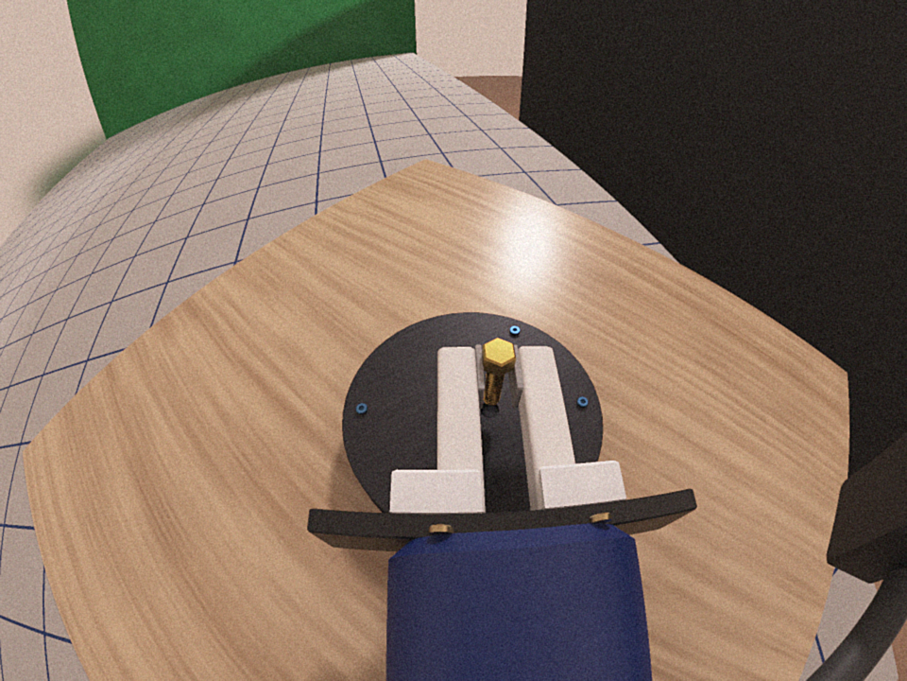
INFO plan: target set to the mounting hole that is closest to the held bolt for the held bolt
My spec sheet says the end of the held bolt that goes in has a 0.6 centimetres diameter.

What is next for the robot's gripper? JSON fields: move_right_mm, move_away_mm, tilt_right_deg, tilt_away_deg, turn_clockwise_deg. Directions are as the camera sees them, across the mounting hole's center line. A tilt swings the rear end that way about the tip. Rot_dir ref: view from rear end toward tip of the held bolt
{"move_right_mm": 0.0, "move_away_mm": -0.2, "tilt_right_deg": -1, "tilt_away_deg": 0, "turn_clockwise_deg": 0}
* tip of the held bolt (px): (491, 398)
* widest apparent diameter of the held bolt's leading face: 17 px
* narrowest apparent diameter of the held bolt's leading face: 14 px
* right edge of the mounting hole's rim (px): (499, 410)
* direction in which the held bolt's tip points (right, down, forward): [-0.01, 0.64, 0.77]
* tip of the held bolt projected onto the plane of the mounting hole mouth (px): (489, 409)
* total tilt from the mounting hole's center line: 1°
